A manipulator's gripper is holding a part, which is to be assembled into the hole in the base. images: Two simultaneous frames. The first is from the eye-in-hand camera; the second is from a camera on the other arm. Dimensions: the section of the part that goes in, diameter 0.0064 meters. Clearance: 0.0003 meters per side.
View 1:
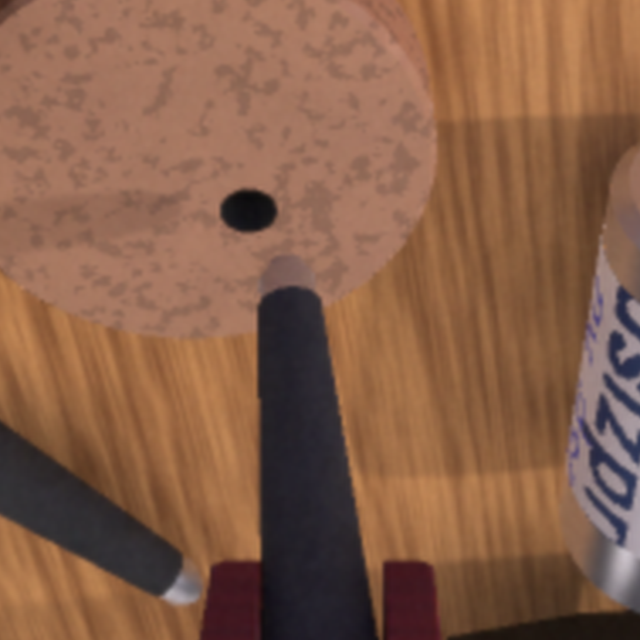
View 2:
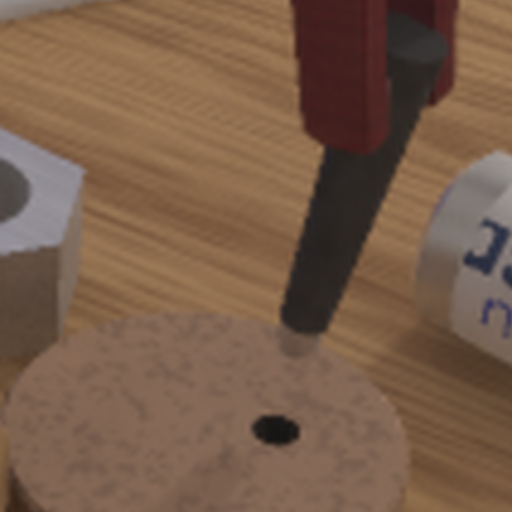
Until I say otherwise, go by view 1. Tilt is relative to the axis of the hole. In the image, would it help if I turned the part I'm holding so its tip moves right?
Yes
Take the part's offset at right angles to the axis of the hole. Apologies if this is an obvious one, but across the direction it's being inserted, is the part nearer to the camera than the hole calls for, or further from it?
nearer
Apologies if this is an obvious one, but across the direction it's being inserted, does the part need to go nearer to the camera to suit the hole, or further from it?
further
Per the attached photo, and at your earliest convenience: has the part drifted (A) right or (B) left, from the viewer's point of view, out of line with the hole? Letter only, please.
A
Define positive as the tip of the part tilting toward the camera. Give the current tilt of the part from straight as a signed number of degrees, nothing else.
8
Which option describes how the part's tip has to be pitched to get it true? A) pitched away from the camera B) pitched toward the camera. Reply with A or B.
A
